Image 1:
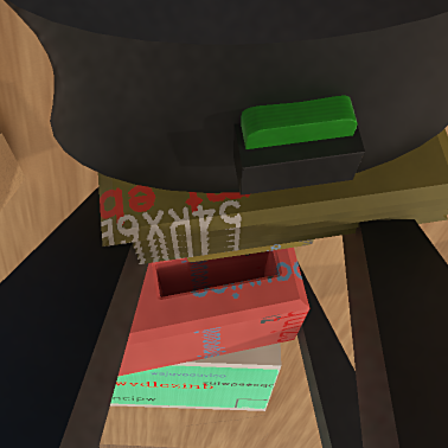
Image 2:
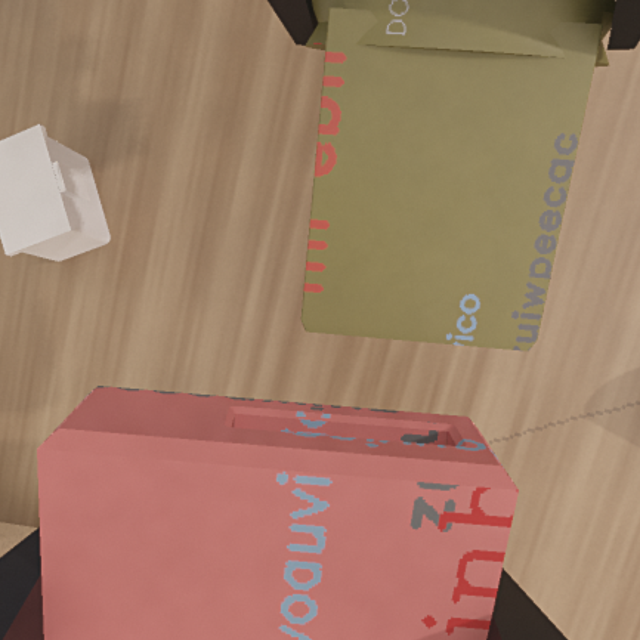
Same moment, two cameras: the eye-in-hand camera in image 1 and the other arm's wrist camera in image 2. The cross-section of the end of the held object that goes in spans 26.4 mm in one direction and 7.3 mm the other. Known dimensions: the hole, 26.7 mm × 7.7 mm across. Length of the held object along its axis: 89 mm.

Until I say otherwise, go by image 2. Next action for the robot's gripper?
Turn the held object 3 degrees counterclockwise, as seen from its rear end. Shift the held object 7 mm left and 3 mm toward the camera. Then slide it straight in.

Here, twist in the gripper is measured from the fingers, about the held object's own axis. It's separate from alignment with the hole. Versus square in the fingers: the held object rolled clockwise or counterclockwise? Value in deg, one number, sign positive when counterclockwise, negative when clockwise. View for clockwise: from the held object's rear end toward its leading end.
14

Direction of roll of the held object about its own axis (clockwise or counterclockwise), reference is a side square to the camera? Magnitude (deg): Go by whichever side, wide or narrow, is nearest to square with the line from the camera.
counterclockwise, 6 degrees
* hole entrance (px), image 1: (216, 268)
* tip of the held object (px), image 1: (247, 237)
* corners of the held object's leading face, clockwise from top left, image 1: (187, 230), (302, 214), (309, 245), (191, 262)
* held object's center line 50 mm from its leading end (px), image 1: (261, 121)
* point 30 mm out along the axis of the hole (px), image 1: (217, 218)
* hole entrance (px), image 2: (343, 425)
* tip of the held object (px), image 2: (413, 335)
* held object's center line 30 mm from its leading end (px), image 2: (457, 39)
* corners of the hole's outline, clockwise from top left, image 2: (235, 407), (449, 425), (460, 444), (230, 425)
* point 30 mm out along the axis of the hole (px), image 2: (376, 151)
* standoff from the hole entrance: 11 mm
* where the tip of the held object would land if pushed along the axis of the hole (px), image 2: (400, 426)
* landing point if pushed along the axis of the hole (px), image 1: (245, 254)

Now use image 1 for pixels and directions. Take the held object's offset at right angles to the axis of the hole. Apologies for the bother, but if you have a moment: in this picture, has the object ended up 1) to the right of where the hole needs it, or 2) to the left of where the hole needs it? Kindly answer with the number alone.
1

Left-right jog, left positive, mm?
6 mm
